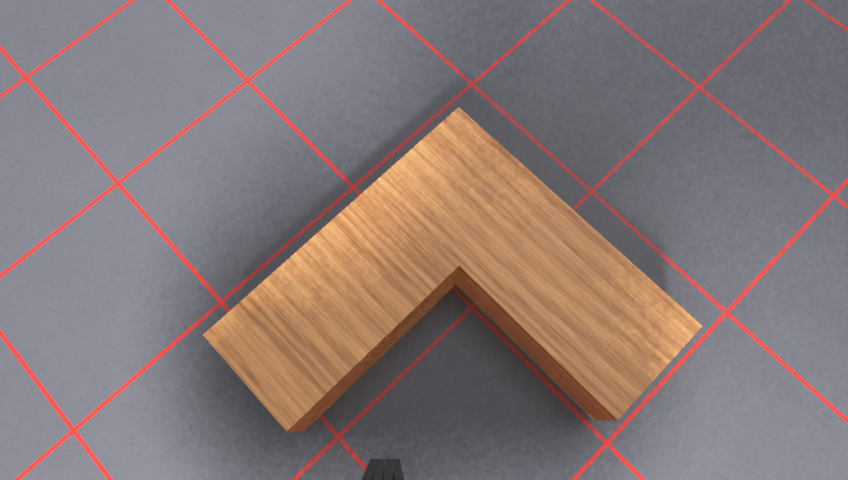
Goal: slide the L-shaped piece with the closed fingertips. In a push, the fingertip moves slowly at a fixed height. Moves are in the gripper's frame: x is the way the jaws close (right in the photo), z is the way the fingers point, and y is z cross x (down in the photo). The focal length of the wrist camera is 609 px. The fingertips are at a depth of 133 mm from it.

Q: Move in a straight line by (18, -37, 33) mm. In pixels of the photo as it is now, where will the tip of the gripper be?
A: (462, 249)

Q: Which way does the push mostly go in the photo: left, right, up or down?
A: up

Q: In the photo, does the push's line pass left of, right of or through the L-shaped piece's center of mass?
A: Through it

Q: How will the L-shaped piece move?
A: It slides along with almost no turn.

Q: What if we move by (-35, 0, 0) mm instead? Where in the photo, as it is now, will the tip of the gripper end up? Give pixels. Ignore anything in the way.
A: (226, 469)

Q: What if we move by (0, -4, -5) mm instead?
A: (383, 474)
